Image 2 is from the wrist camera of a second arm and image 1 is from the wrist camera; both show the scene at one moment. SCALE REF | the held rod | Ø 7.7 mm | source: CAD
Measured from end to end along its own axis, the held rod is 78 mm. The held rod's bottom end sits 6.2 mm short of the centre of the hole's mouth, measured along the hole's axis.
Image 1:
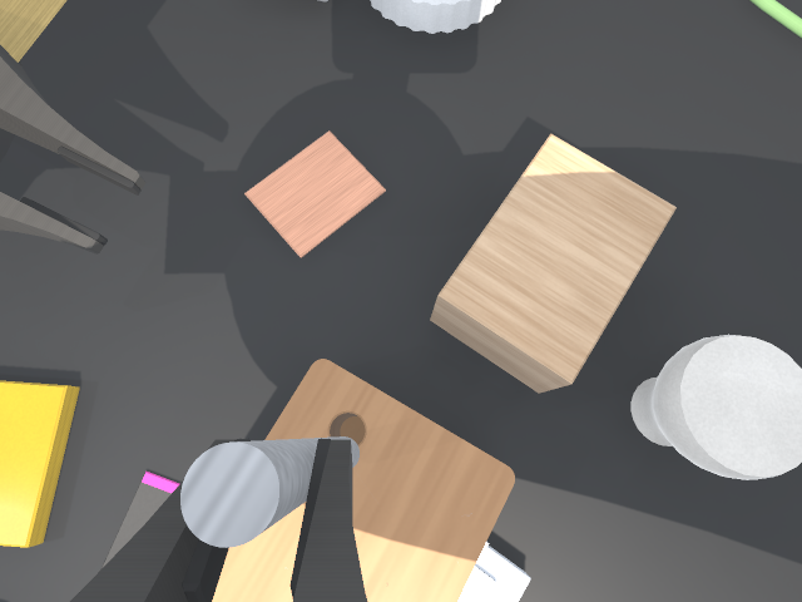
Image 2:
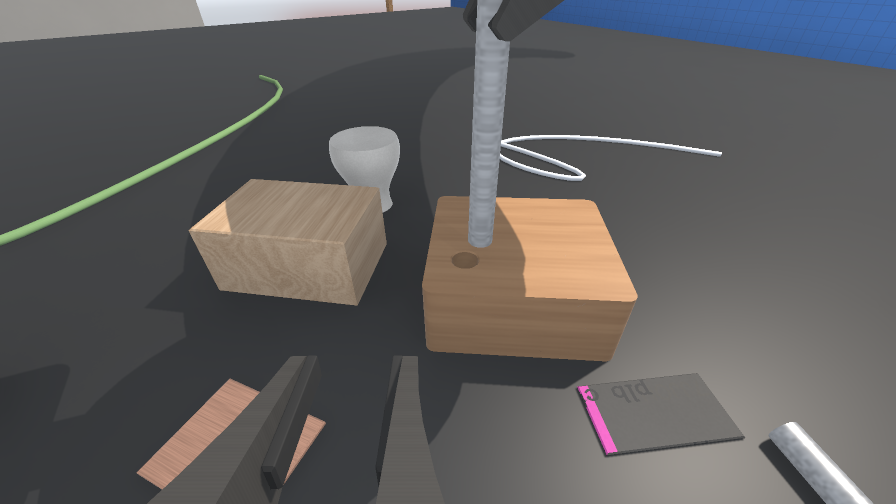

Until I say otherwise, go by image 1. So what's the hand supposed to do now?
Move the held rod 5 mm toward the top of the picture. Then push it straight in.
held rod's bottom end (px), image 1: (343, 454)
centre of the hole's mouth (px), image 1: (347, 430)
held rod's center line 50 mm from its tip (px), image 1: (300, 468)
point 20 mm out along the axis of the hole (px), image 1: (338, 430)
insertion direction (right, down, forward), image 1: [-0.02, 0.26, 0.97]
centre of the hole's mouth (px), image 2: (465, 259)
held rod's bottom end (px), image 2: (480, 240)
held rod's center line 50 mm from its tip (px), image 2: (490, 72)
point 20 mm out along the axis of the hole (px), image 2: (466, 206)
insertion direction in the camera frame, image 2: [0.01, 0.79, 0.61]
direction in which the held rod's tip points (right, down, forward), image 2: [0.01, 0.78, 0.62]
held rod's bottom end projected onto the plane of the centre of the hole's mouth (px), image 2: (479, 255)
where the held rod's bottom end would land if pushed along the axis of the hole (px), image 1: (345, 453)
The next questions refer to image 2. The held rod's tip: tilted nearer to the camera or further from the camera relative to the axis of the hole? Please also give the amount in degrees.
further, 1 degree
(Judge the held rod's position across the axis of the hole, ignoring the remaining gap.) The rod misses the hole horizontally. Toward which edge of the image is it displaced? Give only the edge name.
right
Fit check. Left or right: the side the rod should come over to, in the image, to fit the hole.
Left
